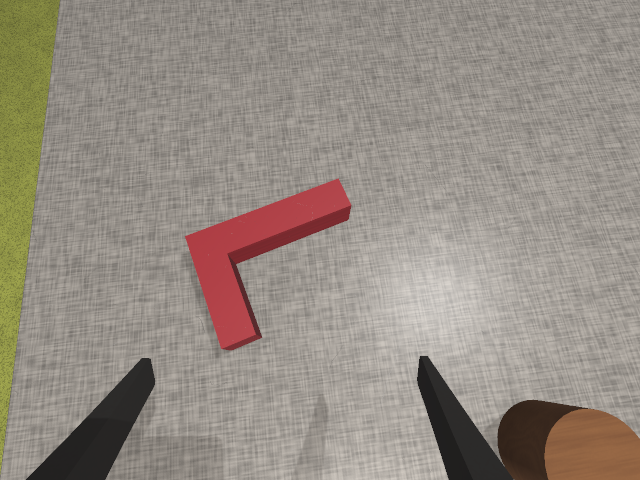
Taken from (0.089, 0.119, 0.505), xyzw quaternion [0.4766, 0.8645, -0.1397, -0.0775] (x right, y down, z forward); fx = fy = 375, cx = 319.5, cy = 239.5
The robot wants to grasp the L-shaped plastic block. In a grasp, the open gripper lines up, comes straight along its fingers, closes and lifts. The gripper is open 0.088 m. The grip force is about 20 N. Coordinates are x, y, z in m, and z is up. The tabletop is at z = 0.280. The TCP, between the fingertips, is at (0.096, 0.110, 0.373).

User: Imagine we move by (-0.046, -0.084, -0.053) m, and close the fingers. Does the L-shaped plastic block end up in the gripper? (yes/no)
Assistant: no

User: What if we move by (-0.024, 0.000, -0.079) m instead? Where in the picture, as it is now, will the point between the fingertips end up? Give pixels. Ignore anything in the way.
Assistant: (322, 327)

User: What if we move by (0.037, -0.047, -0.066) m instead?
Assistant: (176, 381)
